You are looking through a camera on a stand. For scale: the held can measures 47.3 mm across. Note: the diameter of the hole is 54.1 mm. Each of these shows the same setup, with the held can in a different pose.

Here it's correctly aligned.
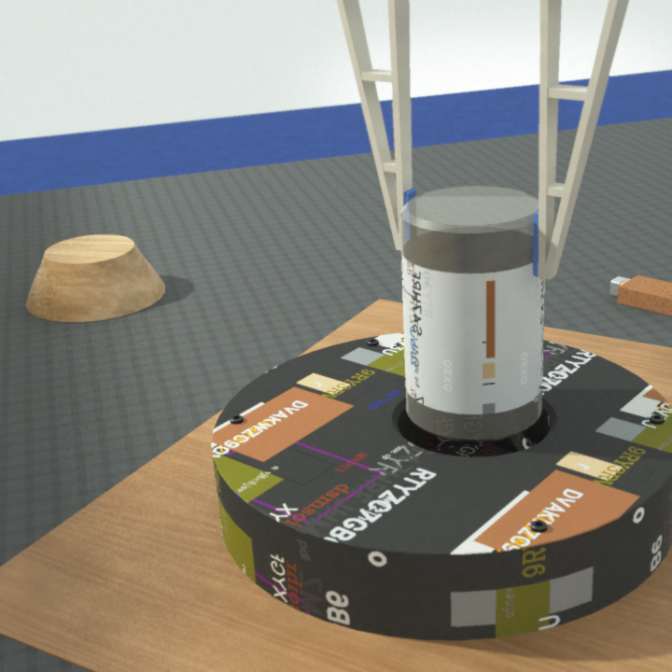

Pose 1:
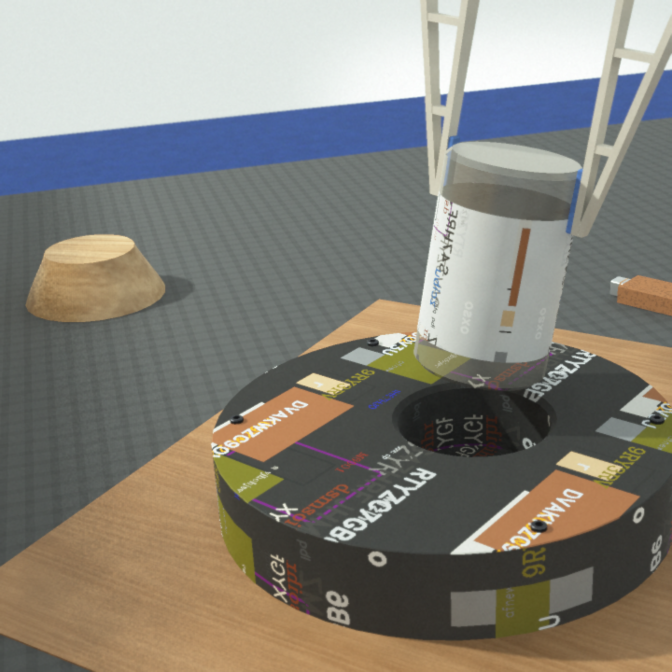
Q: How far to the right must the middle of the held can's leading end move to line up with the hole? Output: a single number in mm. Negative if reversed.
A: -2

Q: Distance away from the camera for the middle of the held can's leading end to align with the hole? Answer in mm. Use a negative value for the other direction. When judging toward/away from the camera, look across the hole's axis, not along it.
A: -12

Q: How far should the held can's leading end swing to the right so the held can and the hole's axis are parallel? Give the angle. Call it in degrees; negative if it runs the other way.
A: 9.6
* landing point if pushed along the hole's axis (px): [478, 401]

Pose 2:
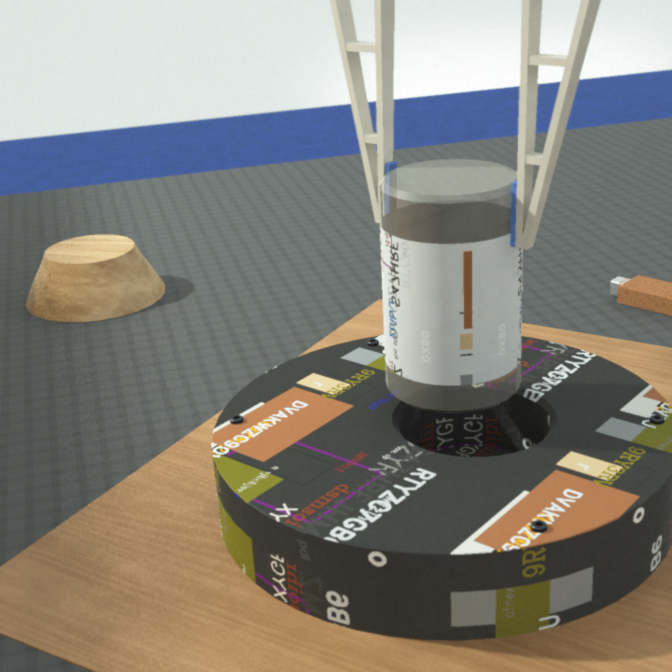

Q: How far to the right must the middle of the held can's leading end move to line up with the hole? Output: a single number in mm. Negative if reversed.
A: 7

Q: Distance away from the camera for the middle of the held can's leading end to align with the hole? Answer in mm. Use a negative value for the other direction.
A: -5

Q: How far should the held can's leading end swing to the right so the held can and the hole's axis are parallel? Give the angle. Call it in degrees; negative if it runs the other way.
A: 0.1
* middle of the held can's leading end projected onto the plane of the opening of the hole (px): [453, 410]

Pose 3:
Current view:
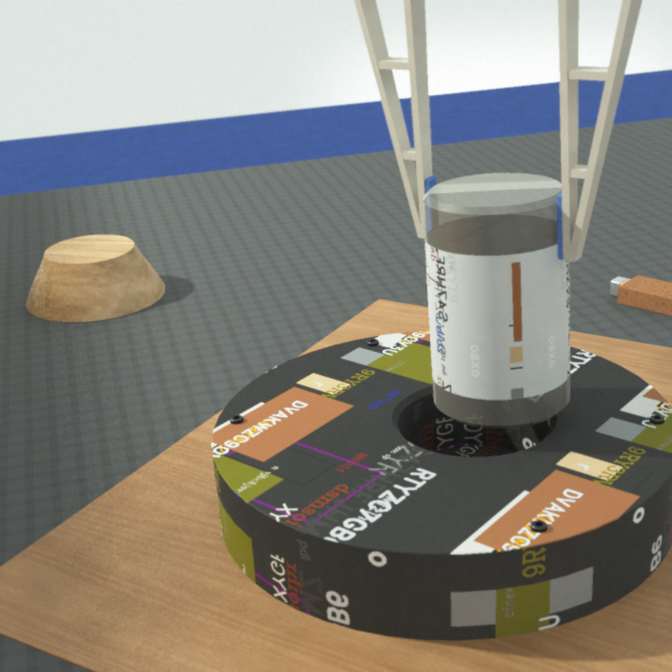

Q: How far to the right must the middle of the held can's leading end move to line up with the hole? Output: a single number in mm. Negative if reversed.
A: -10

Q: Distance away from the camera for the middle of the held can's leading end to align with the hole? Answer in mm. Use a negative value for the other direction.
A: 0

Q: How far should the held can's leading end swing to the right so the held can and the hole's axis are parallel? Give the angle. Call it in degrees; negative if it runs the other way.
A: -1.9
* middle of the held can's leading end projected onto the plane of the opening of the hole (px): [501, 416]

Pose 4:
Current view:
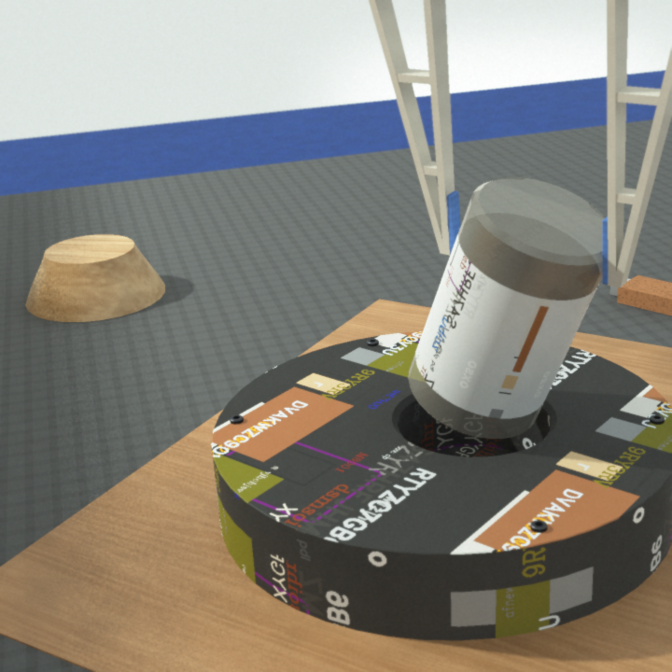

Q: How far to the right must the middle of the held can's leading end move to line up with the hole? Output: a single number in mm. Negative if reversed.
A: 1

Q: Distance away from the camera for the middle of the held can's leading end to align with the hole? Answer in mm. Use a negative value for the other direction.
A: 0

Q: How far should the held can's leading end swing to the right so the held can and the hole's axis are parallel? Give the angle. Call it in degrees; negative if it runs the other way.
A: 17.8
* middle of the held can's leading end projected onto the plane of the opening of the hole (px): [471, 416]

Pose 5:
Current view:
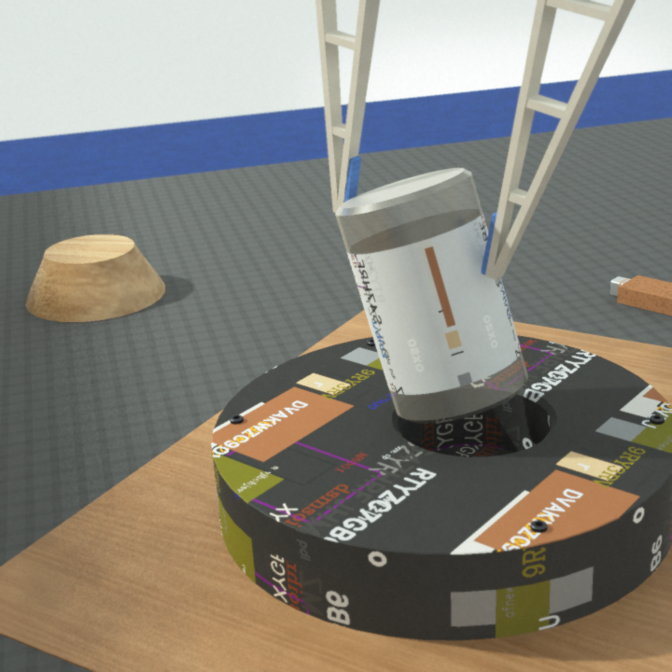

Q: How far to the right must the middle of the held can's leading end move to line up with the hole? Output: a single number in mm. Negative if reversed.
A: 4

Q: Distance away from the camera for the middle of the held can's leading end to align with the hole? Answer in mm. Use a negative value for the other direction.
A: 4

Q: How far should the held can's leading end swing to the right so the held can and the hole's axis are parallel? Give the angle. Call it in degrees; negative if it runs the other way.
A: -15.1
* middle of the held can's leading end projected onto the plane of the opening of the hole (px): [463, 421]

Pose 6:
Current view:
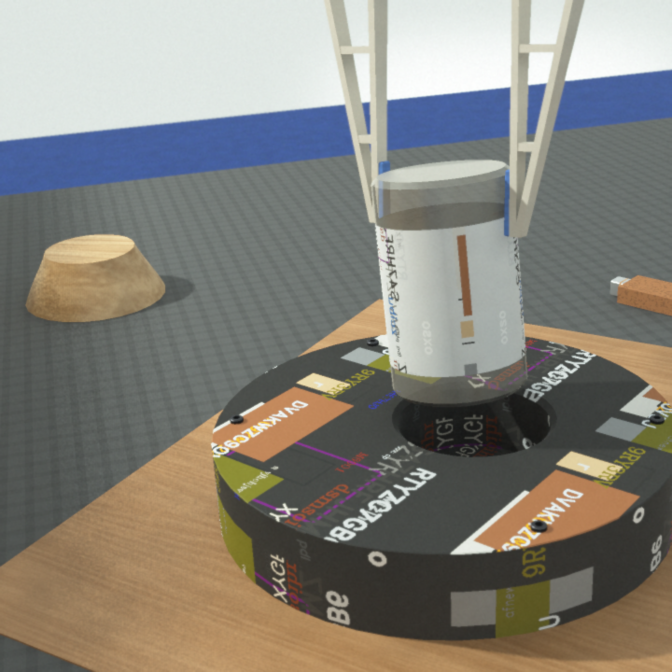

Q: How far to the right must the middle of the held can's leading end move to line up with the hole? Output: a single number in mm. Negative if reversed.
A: 5

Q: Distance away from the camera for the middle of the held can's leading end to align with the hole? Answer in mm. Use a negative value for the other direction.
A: -2

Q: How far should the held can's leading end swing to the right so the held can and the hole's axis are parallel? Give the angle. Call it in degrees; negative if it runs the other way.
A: -4.3
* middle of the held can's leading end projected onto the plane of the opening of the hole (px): [460, 413]

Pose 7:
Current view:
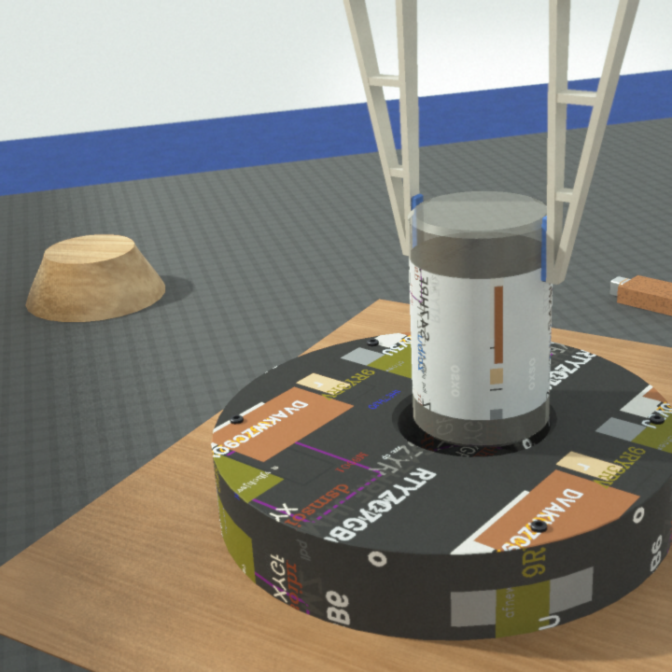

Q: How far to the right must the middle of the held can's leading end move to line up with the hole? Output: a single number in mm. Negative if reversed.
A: -2

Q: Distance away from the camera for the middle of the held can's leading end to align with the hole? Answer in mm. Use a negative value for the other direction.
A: 2

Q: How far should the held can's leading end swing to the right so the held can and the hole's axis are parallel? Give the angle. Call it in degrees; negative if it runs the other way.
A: 0.0
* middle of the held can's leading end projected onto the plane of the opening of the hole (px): [480, 418]
